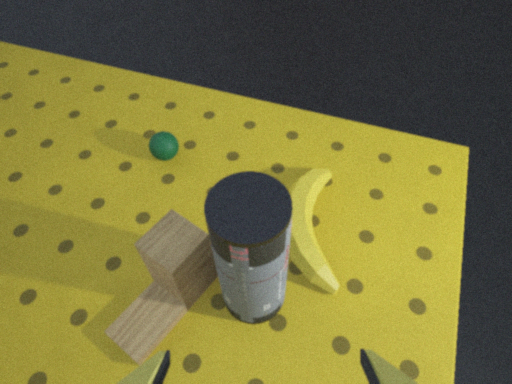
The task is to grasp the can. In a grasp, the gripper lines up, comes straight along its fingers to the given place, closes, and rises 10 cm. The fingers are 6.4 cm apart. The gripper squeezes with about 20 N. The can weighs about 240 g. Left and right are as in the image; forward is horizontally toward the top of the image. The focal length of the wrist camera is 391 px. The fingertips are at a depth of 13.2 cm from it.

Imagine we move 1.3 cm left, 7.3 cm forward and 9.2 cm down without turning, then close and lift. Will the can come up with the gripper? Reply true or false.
false

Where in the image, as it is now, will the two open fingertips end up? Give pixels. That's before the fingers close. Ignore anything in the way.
[193, 275] and [293, 274]
